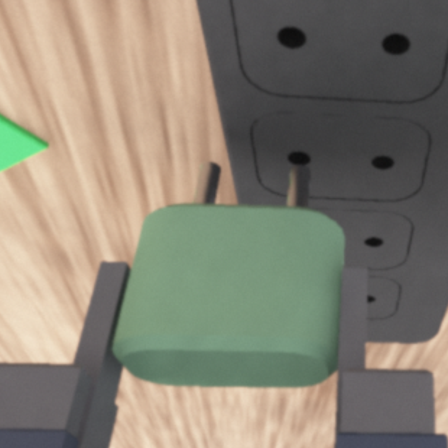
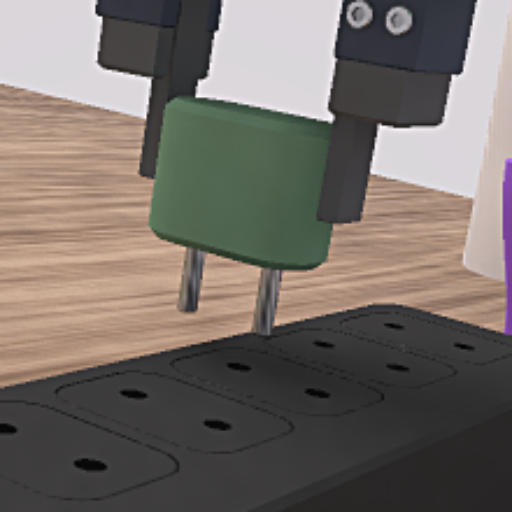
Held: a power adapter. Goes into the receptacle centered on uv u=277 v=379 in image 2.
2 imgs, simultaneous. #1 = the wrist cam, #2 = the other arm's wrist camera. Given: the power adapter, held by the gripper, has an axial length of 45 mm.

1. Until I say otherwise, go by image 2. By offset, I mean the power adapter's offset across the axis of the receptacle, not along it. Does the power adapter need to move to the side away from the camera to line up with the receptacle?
No
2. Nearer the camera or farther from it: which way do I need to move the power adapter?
Nearer the camera.
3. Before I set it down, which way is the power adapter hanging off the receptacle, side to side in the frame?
Left
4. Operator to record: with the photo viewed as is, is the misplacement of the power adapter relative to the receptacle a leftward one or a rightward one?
Leftward
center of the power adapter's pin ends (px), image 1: (256, 167)
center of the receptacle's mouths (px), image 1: (341, 160)
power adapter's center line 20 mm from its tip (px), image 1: (244, 248)
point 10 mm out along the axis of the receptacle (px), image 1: (339, 196)
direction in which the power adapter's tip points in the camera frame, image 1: [-0.01, -0.83, 0.55]
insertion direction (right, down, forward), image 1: [-0.01, -0.83, 0.55]
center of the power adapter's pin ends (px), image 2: (223, 322)
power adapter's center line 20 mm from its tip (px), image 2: (238, 230)
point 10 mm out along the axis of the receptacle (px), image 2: (285, 332)
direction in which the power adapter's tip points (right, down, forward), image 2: [-0.15, 0.95, 0.26]
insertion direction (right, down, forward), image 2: [-0.15, 0.95, 0.26]
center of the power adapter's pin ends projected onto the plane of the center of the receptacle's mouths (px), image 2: (218, 352)
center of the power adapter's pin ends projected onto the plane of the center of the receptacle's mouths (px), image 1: (259, 143)
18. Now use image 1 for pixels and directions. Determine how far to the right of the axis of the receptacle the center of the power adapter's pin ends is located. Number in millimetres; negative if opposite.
-18.3
